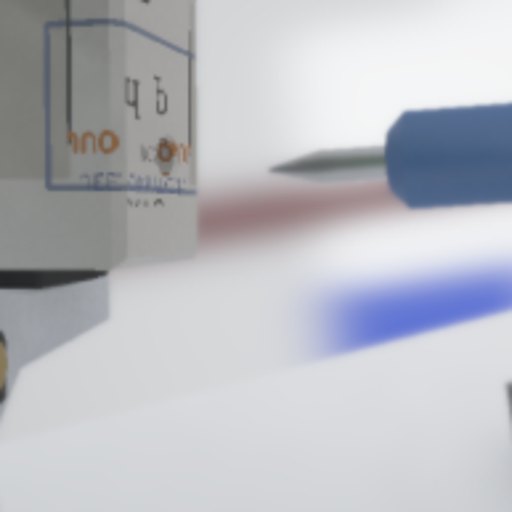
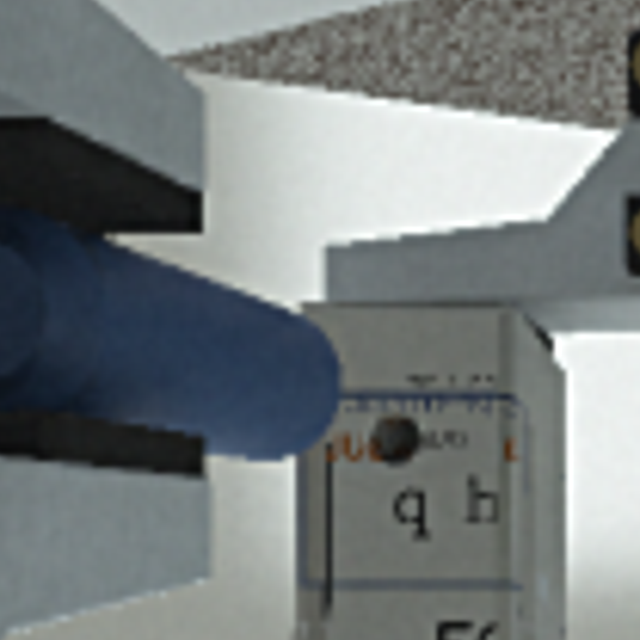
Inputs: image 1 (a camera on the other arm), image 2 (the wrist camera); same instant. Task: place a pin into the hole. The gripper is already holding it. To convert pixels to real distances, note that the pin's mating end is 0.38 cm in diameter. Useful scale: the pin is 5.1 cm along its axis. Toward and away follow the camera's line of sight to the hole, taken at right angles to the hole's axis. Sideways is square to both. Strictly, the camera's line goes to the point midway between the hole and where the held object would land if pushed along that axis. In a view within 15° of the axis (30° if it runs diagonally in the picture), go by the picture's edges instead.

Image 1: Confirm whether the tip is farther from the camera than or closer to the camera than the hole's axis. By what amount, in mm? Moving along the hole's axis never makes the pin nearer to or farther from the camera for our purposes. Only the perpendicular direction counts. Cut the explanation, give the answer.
1.6 mm farther
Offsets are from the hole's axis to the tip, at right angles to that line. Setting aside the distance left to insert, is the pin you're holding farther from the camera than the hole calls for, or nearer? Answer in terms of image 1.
Farther
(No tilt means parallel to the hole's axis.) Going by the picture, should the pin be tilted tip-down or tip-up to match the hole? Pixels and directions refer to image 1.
tip-up
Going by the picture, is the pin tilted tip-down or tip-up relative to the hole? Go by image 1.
tip-down
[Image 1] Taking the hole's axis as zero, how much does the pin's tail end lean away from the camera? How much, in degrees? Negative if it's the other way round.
5
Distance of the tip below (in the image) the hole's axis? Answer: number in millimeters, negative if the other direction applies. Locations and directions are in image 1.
1.5
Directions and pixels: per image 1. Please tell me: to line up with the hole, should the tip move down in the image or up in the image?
Up
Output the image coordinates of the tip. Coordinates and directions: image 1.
x=268, y=170
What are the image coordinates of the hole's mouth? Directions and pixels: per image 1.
x=168, y=157
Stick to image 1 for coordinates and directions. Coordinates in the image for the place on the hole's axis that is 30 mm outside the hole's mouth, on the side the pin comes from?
x=444, y=153
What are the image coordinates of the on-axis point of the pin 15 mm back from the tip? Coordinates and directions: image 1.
x=406, y=160
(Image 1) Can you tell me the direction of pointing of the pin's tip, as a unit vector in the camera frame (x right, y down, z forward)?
[-0.99, 0.06, 0.08]
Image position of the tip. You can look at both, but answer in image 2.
x=339, y=402
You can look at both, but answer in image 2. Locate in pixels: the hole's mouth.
x=394, y=438
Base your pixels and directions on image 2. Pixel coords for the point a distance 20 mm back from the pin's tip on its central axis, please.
x=236, y=376
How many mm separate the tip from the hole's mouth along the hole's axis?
10.7 mm
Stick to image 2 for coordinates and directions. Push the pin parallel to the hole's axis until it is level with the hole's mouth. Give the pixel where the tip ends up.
x=373, y=421
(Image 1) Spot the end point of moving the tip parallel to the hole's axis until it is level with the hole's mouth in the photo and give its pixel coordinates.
x=175, y=171
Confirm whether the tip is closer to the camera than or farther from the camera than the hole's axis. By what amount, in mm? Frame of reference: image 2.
2.2 mm farther
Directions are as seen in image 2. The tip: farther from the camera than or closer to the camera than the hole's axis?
Farther
